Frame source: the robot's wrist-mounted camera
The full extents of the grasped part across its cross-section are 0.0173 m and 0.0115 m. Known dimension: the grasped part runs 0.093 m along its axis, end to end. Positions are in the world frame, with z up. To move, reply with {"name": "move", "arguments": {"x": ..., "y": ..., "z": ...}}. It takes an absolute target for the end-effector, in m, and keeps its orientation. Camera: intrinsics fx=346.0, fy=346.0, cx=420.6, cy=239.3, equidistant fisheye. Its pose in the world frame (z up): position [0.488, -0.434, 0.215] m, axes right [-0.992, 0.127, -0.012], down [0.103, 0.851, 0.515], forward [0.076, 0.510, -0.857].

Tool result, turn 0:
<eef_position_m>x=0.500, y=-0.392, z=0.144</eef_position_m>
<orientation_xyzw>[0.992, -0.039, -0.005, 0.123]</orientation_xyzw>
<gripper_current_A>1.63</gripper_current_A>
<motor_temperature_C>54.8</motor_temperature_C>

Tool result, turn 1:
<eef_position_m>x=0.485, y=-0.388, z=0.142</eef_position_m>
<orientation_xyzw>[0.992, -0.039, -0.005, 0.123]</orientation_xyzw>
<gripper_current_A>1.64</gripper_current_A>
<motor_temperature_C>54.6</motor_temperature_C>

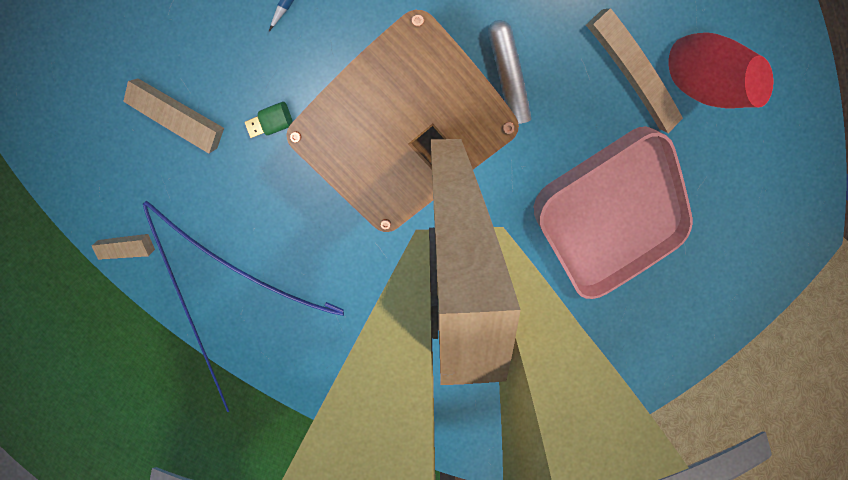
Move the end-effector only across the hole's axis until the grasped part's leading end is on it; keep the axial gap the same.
{"name": "move", "arguments": {"x": 0.489, "y": -0.389, "z": 0.142}}

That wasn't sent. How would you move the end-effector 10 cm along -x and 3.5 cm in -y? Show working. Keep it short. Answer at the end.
Now at x=0.485, y=-0.388, z=0.142
Move by x=-0.100, y=-0.035, z=0.000
x: 0.485 - 0.100 = 0.385
y: -0.388 - 0.035 = -0.423
z: 0.142 + 0.000 = 0.142
Answer: {"name": "move", "arguments": {"x": 0.385, "y": -0.423, "z": 0.142}}

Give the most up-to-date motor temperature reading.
54.6 C
